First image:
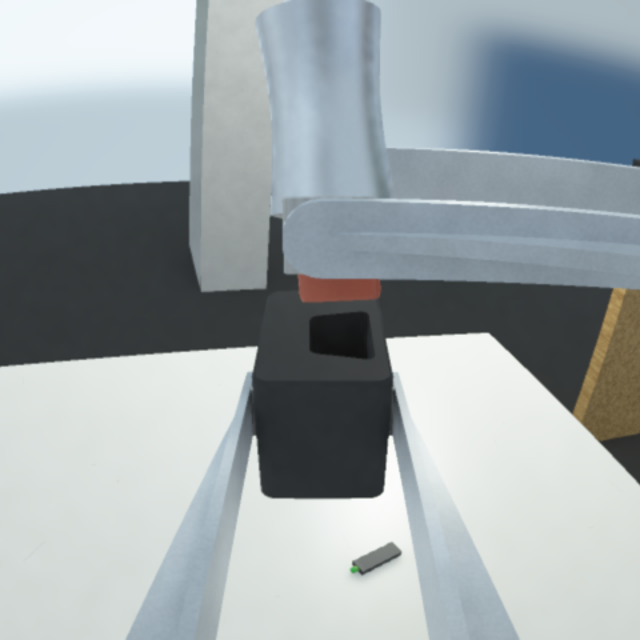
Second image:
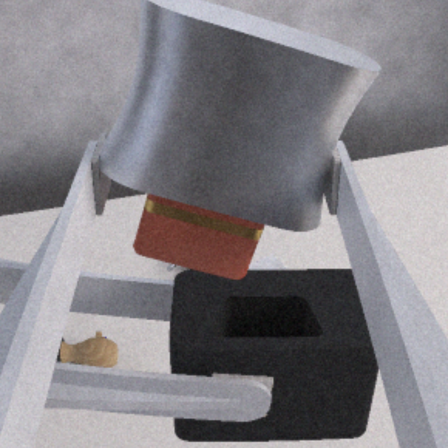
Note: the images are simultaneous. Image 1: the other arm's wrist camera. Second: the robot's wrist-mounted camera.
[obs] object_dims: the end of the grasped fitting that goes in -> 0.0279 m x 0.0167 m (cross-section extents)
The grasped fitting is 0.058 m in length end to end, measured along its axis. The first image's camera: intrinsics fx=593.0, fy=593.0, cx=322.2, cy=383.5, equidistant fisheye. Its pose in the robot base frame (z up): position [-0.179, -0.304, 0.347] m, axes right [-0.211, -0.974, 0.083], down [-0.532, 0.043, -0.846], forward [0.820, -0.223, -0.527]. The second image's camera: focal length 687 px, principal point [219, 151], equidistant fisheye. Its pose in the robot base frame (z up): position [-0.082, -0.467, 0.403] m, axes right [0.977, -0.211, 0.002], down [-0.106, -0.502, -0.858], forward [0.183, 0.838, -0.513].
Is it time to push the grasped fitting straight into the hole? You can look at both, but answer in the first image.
Not yet. Swing the grasped fitting's rear end 4.9° right and 17.0° toward the camera, pivoting on its leading end. Shift the grasped fitting 19.8 mm away from the camera. Then guide it straight in.
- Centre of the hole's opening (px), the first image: [340, 333]
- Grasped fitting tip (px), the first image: [339, 294]
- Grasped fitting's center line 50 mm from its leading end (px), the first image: [322, 74]
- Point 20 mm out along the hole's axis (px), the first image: [341, 263]
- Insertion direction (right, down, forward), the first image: [0.00, 0.85, 0.53]
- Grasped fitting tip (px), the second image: [189, 251]
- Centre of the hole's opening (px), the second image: [266, 316]
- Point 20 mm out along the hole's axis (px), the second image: [269, 253]
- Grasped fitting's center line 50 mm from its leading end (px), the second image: [252, 61]
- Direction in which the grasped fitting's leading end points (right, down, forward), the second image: [-0.29, 0.89, 0.35]
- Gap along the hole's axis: 20.0 mm
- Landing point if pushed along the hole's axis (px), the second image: [190, 313]
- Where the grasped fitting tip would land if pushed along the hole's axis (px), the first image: [338, 371]

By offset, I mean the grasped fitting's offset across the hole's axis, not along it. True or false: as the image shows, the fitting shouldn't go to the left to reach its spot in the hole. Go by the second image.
True
